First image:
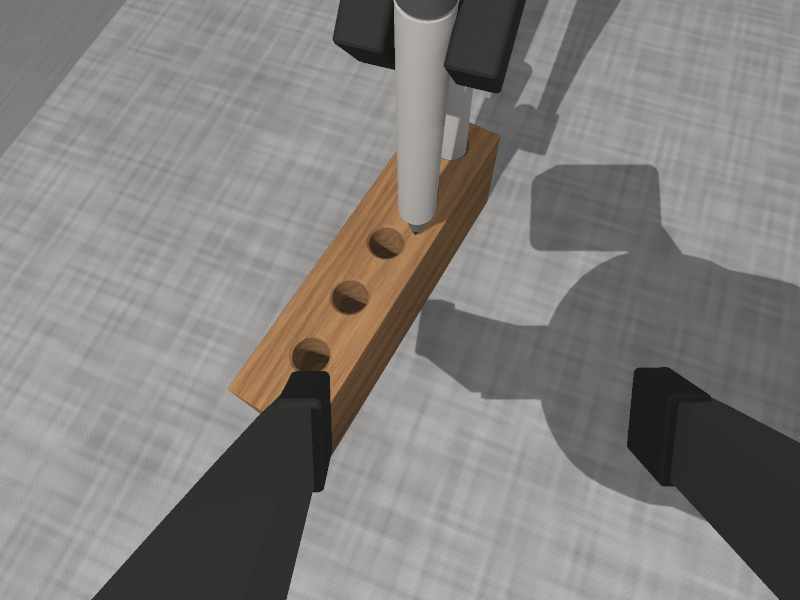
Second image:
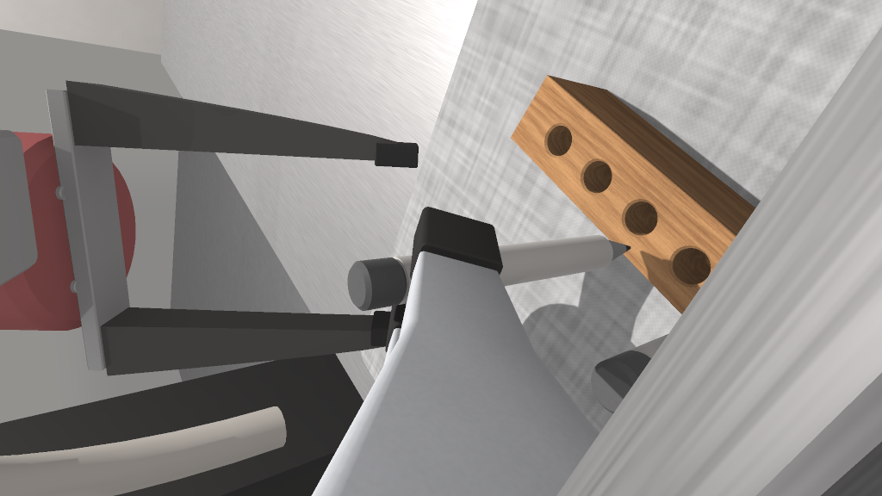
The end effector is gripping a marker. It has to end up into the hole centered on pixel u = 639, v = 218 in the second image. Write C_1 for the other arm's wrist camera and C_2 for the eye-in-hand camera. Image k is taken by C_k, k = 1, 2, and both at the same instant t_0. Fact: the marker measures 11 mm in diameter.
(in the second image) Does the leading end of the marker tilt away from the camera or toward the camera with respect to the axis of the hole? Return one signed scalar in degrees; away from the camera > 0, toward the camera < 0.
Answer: -4
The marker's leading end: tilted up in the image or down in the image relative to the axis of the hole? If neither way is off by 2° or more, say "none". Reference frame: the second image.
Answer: none
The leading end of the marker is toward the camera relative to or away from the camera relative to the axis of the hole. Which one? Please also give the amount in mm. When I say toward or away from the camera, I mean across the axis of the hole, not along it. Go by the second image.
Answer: 2.6 mm away
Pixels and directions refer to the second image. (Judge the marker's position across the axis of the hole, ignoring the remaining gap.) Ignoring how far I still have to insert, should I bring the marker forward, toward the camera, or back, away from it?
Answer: I should bring it forward.
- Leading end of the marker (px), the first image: (415, 233)
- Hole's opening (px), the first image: (386, 241)
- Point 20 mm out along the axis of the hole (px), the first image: (382, 209)
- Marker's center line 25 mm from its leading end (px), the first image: (417, 194)
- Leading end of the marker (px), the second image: (629, 247)
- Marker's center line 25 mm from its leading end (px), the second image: (582, 254)
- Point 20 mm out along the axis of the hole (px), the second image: (607, 220)
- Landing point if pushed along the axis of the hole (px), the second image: (635, 246)
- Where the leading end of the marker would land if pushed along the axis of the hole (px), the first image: (415, 239)
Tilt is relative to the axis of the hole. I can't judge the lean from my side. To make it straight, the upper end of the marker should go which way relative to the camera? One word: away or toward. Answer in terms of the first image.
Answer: away
